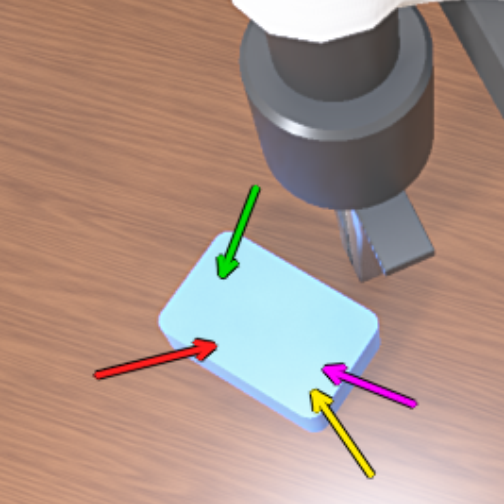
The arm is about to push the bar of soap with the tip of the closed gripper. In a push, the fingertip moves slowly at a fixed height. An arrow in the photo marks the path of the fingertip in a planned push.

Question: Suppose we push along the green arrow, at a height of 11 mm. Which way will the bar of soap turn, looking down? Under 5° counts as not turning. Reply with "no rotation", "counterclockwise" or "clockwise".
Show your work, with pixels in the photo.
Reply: The push goes from [255, 188] to [222, 274].
In the photo, it goes mostly down.
The center of mass is at [271, 331].
The push's line passes left of the center of mass.
Pushing down, left of the center of mass, turns it counterclockwise.
Answer: counterclockwise
